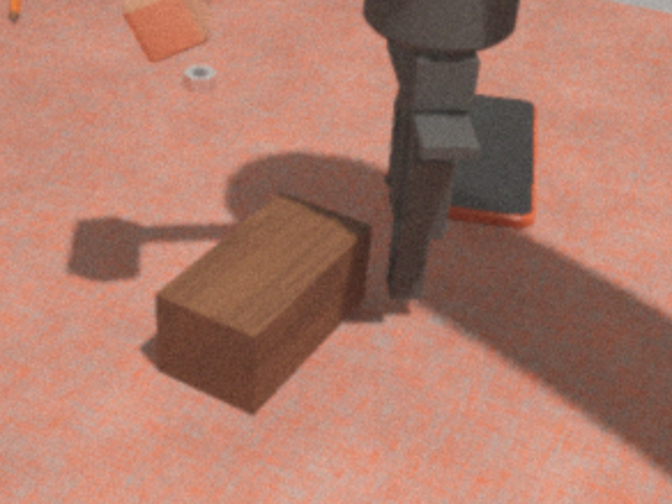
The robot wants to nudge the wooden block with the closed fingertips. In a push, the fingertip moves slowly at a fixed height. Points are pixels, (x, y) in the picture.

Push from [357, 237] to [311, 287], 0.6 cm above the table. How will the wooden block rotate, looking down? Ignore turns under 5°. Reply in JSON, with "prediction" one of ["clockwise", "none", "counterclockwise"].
{"prediction": "none"}
